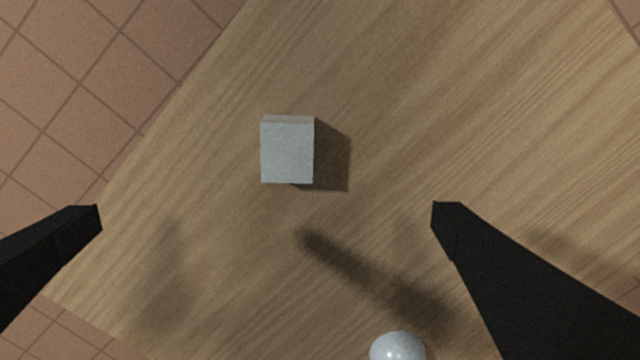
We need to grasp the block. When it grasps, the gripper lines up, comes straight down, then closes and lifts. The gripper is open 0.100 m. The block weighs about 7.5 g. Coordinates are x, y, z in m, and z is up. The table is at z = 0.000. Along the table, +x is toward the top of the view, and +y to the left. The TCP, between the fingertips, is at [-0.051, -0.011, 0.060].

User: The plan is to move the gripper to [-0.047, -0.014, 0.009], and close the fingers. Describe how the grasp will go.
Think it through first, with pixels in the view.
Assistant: Open fingertips: [168, 154] and [405, 152]
Their height above the table: 0.009 m
Way in: clear.
The fingers overlap it by 0.006 m from their tips.
Width at the pads: 0.021 m
Once gripped, the pads press on it head-on.
Weight: about 7.5 g
Center of mass: [288, 148], 0.002 m horizontally from the middle of where it's gripped
The pads can hold that.
Answer: It's held firmly, and lifts cleanly.

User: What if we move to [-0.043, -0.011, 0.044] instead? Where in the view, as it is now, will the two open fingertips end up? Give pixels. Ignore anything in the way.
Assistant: [120, 175] and [420, 172]

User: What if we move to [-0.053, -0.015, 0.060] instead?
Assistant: [112, 222] and [440, 219]
